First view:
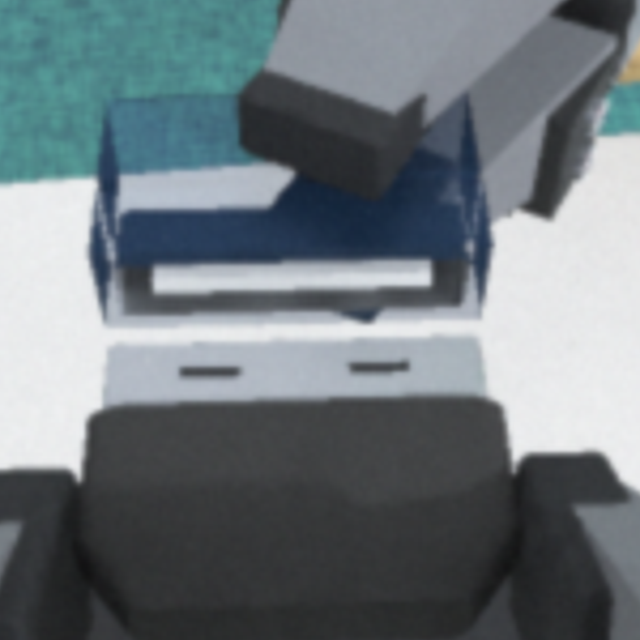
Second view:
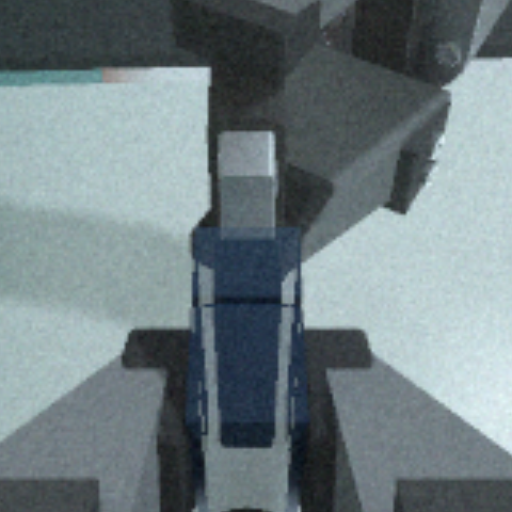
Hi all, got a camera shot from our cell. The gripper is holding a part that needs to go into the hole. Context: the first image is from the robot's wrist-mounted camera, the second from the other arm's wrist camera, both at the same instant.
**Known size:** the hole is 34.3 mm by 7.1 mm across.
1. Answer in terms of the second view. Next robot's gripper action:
It's lined up and straight, so push it straight in.
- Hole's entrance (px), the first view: (292, 288)
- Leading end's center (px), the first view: (295, 360)
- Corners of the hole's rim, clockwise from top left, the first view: (111, 267), (471, 258), (464, 307), (121, 316)
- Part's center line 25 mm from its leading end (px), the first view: (301, 606)
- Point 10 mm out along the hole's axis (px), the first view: (295, 369)
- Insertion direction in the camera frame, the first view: [-0.04, -0.80, 0.59]
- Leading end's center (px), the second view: (247, 269)
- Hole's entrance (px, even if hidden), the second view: (247, 328)
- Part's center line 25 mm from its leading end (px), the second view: (247, 133)
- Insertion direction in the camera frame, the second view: [0.00, 0.79, -0.61]
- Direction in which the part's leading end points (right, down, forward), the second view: [0.00, 0.79, -0.61]
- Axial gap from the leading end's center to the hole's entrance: 9.1 mm
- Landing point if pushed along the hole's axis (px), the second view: (247, 328)
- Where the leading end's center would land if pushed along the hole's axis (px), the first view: (292, 288)
